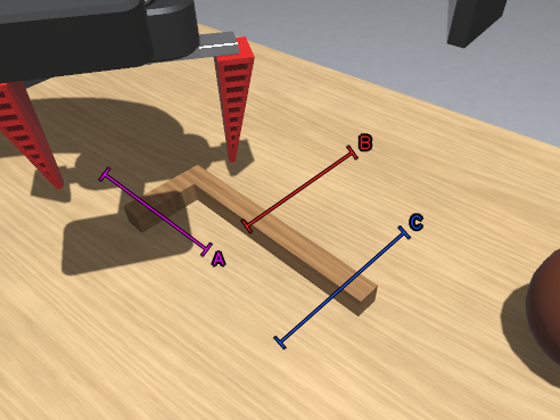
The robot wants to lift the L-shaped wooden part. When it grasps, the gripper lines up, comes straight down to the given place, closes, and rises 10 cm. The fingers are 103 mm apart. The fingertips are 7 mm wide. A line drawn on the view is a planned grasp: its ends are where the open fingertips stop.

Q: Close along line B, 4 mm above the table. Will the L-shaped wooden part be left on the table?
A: Yes
